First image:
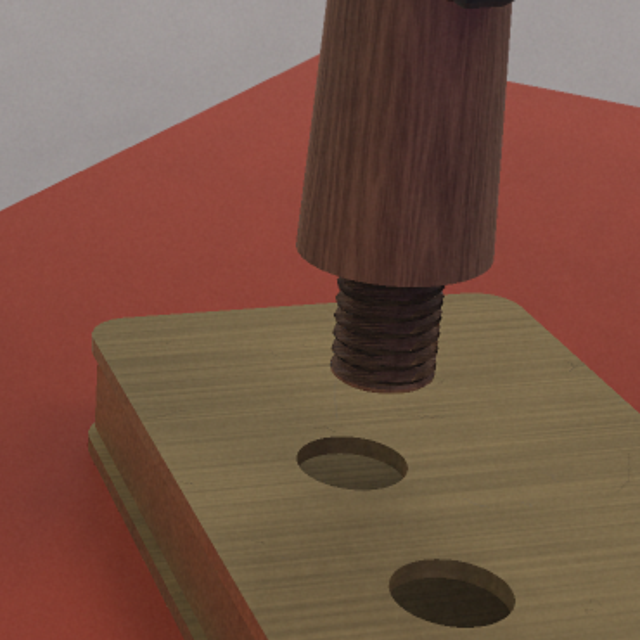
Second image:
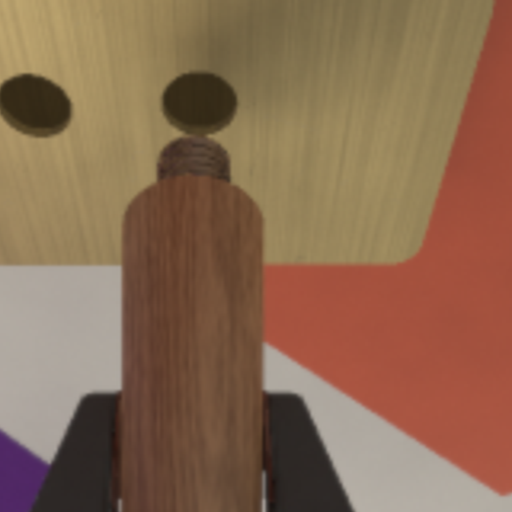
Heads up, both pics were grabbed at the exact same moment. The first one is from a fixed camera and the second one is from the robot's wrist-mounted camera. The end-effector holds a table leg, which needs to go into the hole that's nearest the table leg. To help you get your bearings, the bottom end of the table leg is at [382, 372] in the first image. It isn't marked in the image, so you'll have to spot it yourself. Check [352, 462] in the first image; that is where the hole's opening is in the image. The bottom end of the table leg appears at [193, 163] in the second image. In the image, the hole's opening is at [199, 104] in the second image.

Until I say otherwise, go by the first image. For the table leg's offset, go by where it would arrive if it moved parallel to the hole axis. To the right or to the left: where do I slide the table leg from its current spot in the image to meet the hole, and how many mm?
To the left, 2.9 mm
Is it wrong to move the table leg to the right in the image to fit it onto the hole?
Yes
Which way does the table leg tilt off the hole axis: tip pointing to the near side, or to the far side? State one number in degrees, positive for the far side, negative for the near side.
-1
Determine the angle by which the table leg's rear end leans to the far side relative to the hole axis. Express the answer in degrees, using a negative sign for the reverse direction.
1
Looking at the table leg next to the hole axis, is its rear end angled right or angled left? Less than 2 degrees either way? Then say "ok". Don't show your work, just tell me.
ok
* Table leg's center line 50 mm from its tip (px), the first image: [414, 40]
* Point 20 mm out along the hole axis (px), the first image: [365, 344]
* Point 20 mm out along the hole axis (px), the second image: [197, 167]
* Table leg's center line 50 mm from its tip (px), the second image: [192, 354]
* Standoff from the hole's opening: 15.5 mm
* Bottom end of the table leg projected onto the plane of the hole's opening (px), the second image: [195, 115]
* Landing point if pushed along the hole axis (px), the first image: [370, 464]
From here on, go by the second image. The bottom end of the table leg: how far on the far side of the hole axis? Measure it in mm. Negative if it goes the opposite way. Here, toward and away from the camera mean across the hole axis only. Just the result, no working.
2.8
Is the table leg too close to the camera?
No.
